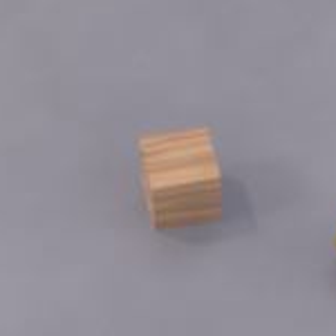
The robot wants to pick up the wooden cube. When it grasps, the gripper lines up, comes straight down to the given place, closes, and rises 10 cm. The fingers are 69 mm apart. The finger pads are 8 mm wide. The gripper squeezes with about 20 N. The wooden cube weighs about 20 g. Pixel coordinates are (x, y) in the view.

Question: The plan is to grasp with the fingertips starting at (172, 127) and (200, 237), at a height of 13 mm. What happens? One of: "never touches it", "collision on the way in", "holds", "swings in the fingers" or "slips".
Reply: holds
